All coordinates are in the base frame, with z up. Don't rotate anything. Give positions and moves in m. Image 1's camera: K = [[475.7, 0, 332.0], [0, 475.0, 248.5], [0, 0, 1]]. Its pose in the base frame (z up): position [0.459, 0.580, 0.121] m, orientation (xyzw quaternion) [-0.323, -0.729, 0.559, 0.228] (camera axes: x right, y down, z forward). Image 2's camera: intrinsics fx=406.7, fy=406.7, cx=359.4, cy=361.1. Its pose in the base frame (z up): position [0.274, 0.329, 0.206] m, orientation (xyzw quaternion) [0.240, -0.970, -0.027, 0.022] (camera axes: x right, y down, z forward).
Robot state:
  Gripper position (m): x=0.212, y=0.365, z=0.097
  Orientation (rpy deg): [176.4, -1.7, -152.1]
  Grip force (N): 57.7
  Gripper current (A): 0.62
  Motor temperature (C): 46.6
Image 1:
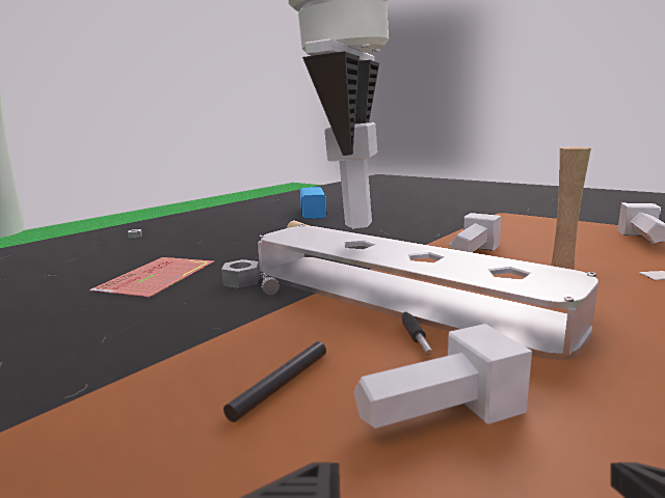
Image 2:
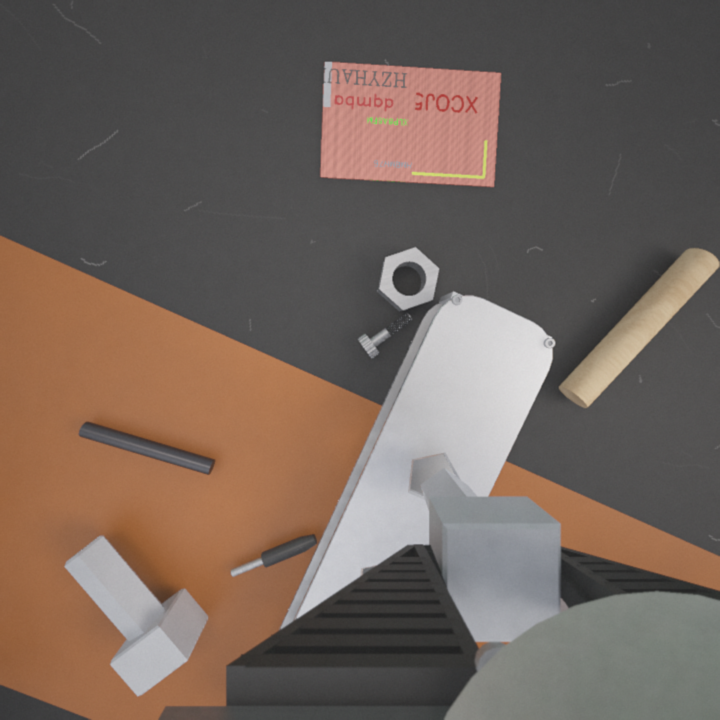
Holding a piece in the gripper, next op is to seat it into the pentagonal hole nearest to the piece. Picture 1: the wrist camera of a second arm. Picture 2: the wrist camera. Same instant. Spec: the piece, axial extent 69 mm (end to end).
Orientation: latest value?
[176.4, -1.7, -152.1]

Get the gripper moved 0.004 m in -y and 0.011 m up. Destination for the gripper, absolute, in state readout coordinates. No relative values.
x=0.212, y=0.361, z=0.108

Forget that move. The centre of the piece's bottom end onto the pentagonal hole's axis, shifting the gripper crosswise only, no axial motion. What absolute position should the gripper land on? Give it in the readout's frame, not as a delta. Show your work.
Now at x=0.212, y=0.365, z=0.097
Move by x=0.002, y=0.000, z=0.000
x: 0.212 + 0.002 = 0.214
y: 0.365 + 0.000 = 0.365
z: 0.097 + 0.000 = 0.097
So: x=0.214, y=0.365, z=0.097
